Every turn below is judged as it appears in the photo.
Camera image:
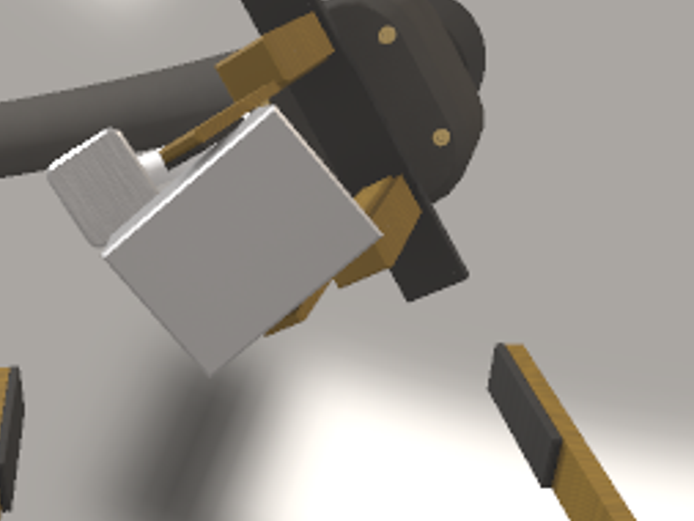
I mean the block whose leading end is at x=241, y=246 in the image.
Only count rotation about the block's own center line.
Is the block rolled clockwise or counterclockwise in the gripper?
Counterclockwise
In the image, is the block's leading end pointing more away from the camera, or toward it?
Toward
